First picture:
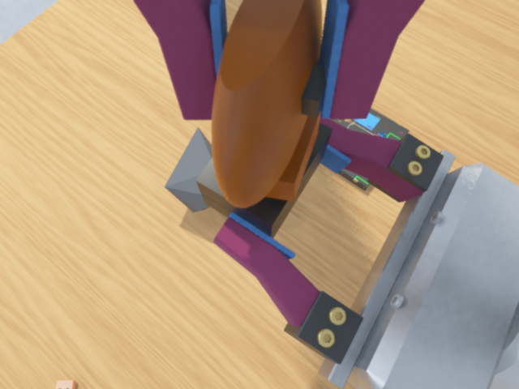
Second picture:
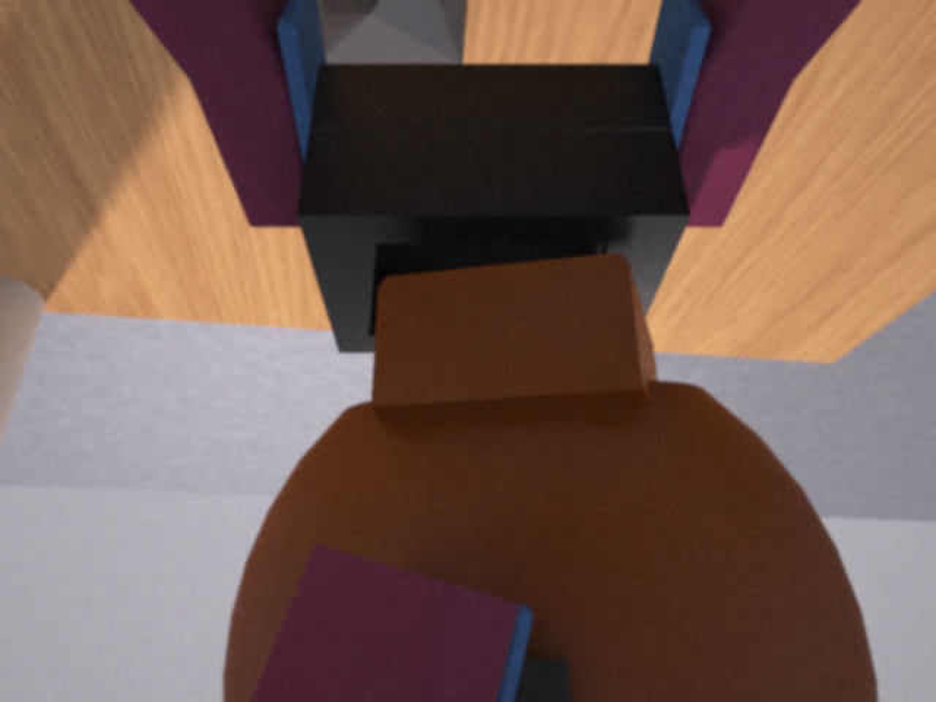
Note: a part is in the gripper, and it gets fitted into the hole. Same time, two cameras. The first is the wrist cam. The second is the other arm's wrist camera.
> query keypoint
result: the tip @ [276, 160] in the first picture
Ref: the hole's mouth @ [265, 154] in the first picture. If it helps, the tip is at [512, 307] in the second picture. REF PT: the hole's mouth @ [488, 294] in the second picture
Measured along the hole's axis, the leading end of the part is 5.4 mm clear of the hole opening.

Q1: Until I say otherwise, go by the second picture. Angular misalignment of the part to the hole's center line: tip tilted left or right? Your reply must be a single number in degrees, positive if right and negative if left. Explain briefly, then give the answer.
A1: Tip at [512, 307]
30 mm back along its center line: [520, 592]
If it were straight, that would be at [525, 588]
The difference has a component of 4.2 px left
At about 10.91 px/mm, that's 4.2 / 10.91 = 0.4 mm
Its tail end leans asin(0.4 / 30) = 1° that way, so its tip points right
Final answer: 1

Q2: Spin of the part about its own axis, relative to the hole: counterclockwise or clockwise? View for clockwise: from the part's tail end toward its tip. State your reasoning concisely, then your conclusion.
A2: Across its tip, its midline runs from [389, 319] to [644, 296]
Matched to the hole, that would run from [384, 307] to [641, 308]
So it's rolled about 12° counterclockwise
Final answer: counterclockwise

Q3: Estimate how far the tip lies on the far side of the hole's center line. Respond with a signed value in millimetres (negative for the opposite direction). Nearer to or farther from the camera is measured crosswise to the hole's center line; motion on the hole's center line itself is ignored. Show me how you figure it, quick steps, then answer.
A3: The second picture: tip at [512, 307], hole at [488, 294]
The first picture: tip at [276, 160], hole at [265, 154]
Let g be the gap along the axis, d the offset away from the second picture's camera, and s the offset to the right in the second picture
s ≈ 2.7 mm
In the second picture it looks 1.6 mm out along the axis: 0.83 g + 0.55 d - 0.01 s = 1.6
In the first picture it looks 3.6 mm across the axis (right is positive): -0.9 d - 0.44 s = 3.6
Solving: g = 5.5 mm, d = -5.3 mm
Final answer: -5.3

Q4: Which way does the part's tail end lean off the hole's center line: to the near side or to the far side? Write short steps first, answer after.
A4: Tip at [512, 307]
30 mm back along its center line: [520, 592]
If it were straight, that would be at [525, 588]
The difference has a component of 5.0 px to the far side
At about 2.03 px/mm, that's 5.0 / 2.03 = 2.5 mm
Its tail end leans asin(2.5 / 30) = 5° that way, so its tip points to the near side
Final answer: far side
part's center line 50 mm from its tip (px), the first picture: [269, 44]
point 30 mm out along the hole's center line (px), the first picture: [267, 104]
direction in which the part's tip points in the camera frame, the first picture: [0.08, 0.41, 0.91]
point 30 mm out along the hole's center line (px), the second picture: [494, 542]
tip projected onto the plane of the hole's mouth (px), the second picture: [510, 268]
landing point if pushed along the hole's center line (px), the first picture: [276, 167]

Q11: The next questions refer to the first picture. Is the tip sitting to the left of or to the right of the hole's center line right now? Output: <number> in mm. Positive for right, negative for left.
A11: 3.7

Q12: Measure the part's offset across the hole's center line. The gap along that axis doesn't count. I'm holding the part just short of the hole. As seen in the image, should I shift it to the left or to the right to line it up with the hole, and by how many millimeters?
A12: To the left, 3.7 mm
